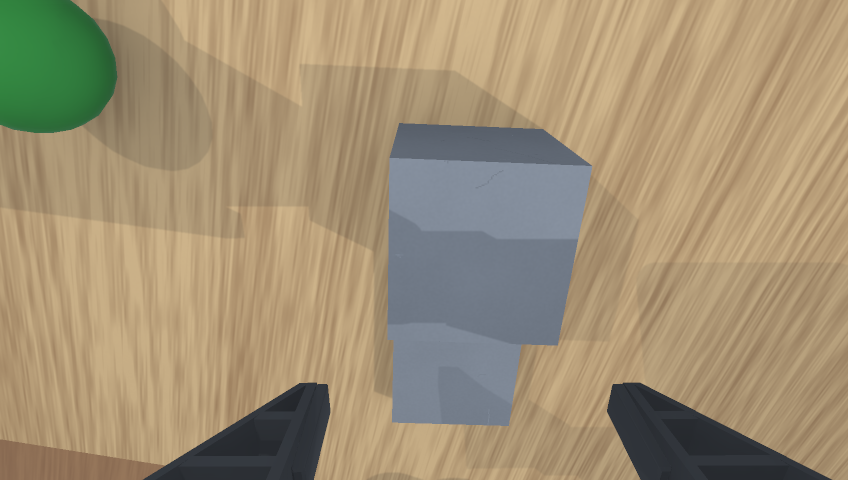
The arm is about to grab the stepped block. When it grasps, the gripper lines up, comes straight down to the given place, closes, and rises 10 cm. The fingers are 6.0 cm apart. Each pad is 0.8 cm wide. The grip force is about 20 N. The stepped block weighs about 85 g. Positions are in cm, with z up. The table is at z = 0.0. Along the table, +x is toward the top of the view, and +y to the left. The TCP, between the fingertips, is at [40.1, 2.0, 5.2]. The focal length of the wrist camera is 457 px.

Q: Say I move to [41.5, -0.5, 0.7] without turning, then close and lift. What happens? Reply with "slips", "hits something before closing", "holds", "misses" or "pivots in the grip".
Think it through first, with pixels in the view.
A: Open fingertips: [439, 250] and [643, 250]
Their height above the table: 0.7 cm
Way in: a finger hits the stepped block at [435, 324].
Answer: hits something before closing

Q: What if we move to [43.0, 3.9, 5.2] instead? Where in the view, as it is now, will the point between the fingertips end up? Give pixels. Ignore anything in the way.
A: [371, 276]

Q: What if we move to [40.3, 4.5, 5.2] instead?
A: [353, 390]

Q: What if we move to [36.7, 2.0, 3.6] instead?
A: [458, 447]

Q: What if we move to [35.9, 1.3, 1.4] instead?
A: [474, 412]
